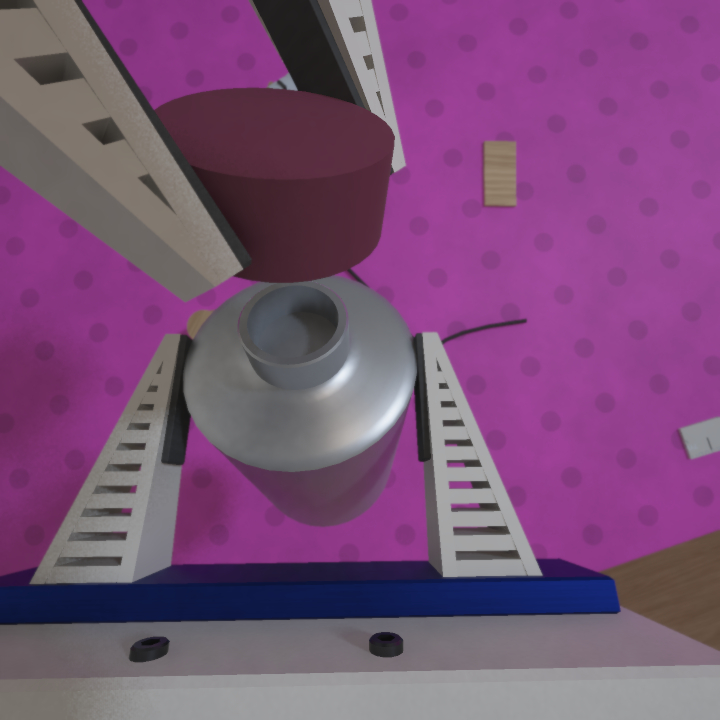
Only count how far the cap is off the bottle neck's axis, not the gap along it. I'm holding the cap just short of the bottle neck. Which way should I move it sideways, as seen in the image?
Left.
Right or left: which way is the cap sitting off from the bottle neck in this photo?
right
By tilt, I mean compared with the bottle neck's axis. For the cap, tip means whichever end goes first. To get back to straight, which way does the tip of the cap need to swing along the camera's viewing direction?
Away from the camera
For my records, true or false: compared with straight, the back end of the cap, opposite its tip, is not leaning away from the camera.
False
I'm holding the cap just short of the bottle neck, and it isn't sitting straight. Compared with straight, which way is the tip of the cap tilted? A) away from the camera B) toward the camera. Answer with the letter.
B
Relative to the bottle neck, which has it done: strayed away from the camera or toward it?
toward
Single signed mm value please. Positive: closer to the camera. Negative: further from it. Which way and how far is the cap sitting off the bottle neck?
5
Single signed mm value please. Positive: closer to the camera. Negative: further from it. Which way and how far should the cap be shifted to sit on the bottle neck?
-5
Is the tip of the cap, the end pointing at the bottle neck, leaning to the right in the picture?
No
